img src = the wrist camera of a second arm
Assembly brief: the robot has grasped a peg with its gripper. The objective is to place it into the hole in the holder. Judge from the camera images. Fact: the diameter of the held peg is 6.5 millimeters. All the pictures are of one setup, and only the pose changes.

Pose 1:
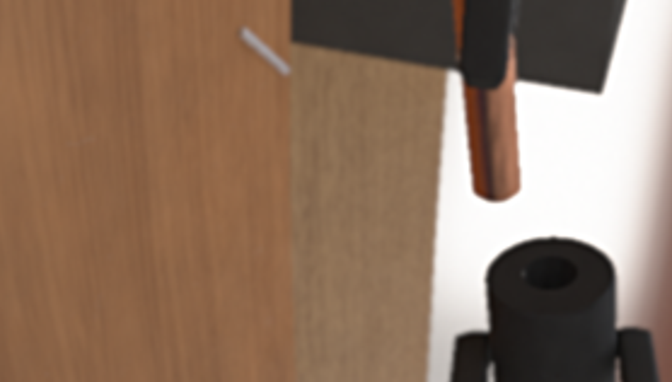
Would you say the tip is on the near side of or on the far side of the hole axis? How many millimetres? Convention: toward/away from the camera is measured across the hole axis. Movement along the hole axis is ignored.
far side, 4.4 mm

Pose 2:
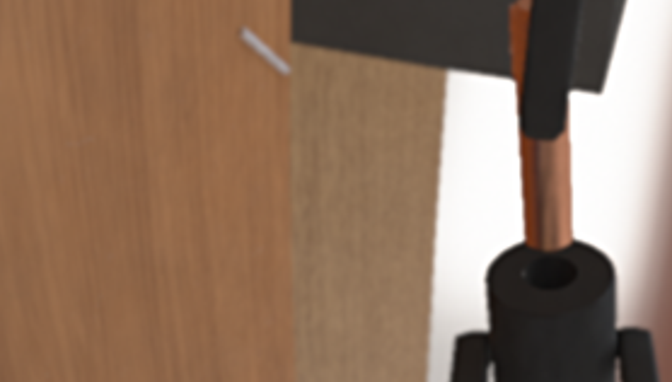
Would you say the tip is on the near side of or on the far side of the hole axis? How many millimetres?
0.0 mm

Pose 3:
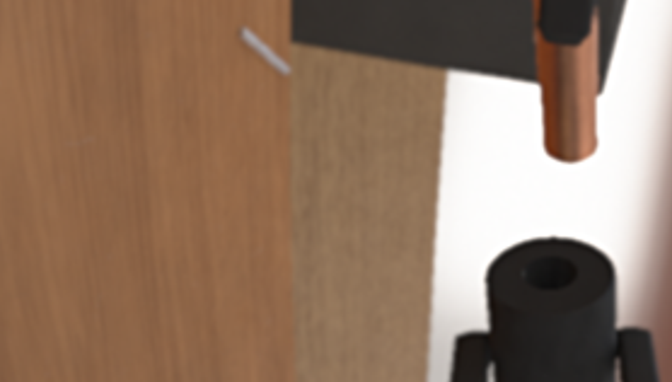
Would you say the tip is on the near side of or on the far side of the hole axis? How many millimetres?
near side, 3.4 mm

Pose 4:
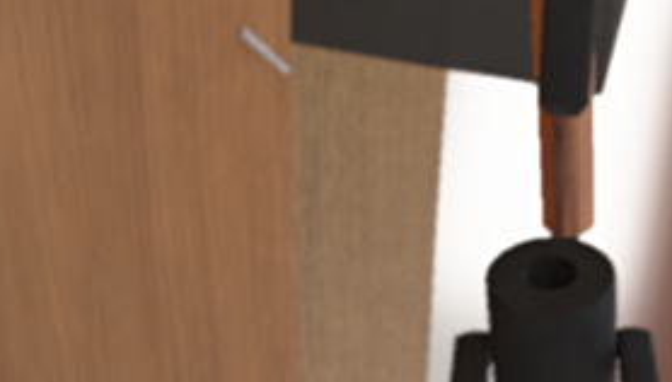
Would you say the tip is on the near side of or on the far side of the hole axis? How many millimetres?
near side, 5.2 mm

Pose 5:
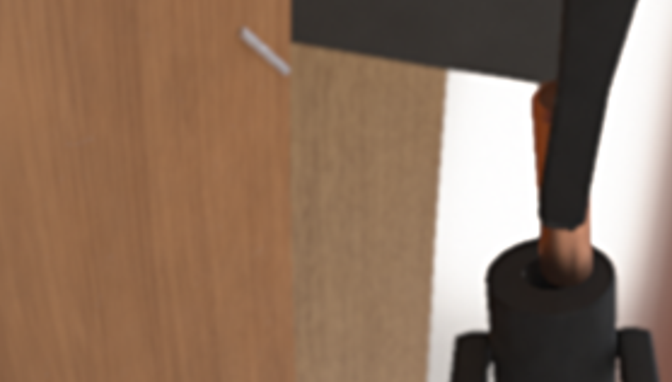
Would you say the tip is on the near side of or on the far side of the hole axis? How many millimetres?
near side, 0.5 mm

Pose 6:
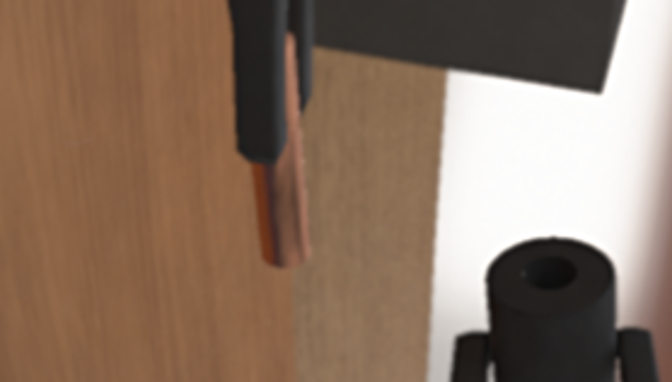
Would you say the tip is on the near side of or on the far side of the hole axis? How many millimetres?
far side, 7.0 mm

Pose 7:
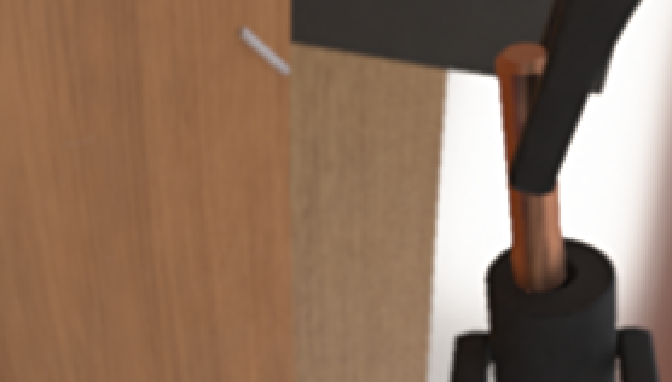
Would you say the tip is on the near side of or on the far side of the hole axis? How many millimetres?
near side, 1.7 mm

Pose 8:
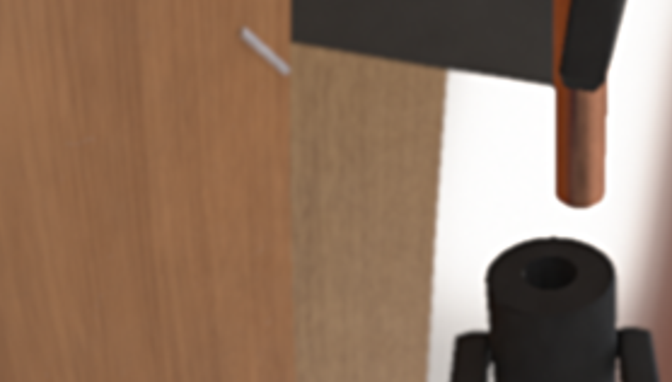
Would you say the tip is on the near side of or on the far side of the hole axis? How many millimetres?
far side, 1.9 mm
